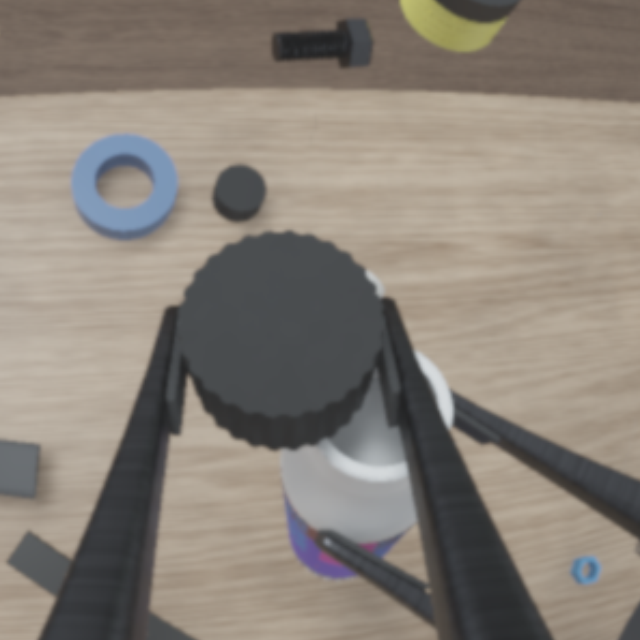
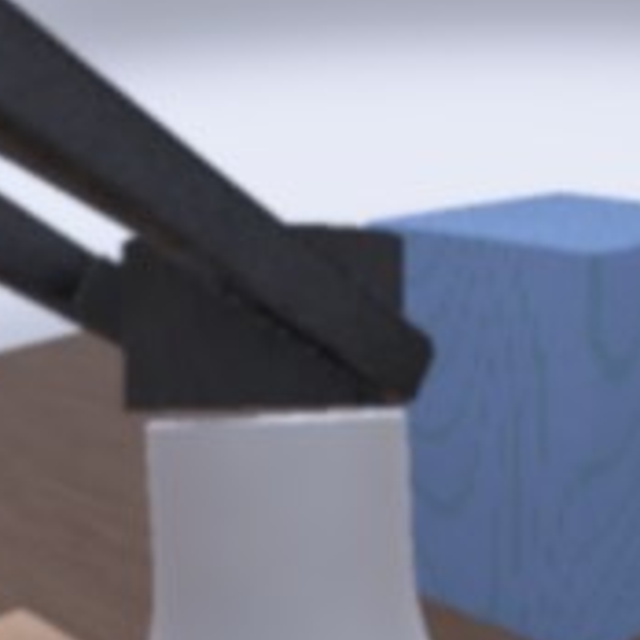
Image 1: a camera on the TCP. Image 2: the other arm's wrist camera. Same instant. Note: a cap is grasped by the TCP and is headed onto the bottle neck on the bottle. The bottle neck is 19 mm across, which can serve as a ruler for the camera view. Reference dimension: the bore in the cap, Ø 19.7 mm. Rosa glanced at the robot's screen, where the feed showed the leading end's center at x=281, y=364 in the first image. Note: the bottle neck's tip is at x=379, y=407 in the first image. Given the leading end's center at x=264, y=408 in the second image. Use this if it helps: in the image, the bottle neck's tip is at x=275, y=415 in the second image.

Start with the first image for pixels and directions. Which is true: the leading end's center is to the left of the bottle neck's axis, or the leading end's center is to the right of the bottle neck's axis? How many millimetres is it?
left, 13.0 mm
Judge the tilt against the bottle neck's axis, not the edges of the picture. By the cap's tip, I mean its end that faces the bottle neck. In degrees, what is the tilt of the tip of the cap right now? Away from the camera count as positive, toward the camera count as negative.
-2°
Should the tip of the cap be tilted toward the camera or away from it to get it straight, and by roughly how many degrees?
Away from the camera, 2°
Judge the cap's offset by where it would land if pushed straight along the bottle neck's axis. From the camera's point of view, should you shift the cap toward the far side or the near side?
The near side
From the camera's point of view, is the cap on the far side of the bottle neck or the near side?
The far side
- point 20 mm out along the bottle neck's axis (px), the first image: x=396, y=350
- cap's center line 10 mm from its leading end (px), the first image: x=281, y=332
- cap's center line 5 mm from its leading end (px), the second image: x=263, y=348
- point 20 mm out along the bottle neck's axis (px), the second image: x=262, y=144
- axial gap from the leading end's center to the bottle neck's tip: 0.5 mm
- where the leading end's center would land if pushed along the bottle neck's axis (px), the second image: x=265, y=414
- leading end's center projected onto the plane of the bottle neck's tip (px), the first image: x=281, y=365
